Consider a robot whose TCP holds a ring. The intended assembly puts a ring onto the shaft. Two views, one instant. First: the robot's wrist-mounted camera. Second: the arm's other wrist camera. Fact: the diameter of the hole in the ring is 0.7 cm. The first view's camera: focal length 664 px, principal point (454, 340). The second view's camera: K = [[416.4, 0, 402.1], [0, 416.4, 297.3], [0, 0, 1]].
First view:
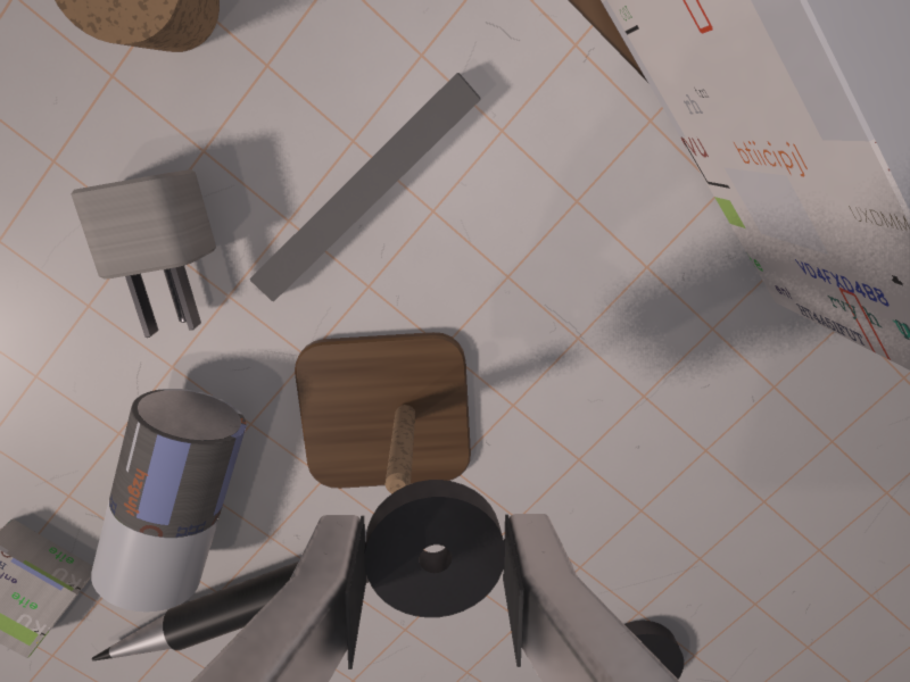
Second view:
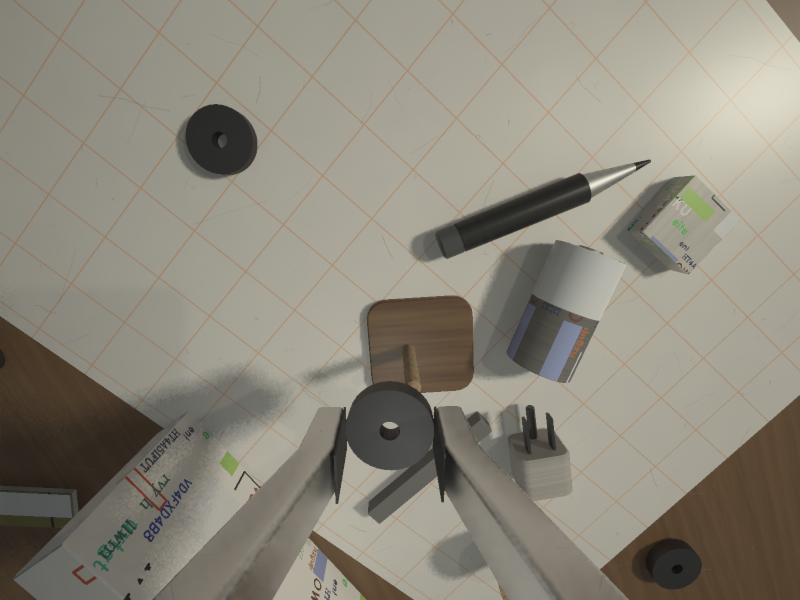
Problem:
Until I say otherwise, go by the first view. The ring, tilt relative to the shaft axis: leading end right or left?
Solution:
left
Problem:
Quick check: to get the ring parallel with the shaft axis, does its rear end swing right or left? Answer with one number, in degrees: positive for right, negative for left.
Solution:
-3
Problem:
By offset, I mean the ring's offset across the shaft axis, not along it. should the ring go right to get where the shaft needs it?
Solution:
no
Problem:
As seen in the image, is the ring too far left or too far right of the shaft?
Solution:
Too far right
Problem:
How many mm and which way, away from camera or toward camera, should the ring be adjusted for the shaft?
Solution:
1 mm away from the camera.
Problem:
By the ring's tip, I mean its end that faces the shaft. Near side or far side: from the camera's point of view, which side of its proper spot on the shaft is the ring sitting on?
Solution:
Near side
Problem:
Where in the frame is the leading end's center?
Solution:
(433, 538)
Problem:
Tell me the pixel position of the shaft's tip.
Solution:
(397, 486)
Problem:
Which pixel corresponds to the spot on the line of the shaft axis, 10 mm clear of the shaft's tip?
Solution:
(395, 507)
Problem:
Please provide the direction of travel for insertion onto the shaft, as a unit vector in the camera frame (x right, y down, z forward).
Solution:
[-0.03, -0.30, 0.95]
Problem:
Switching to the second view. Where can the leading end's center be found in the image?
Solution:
(390, 419)
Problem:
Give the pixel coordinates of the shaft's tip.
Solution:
(413, 389)
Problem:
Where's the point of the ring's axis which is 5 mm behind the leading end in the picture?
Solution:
(390, 427)
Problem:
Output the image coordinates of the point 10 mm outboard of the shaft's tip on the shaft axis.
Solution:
(414, 400)
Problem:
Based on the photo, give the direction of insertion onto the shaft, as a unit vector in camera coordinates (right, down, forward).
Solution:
[-0.03, -0.23, 0.97]
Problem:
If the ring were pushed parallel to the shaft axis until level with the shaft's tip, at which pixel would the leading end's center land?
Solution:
(390, 390)
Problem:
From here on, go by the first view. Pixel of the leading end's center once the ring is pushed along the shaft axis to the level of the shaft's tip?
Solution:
(433, 484)
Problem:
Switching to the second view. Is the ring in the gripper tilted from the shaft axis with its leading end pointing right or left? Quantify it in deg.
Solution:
right, 3 degrees
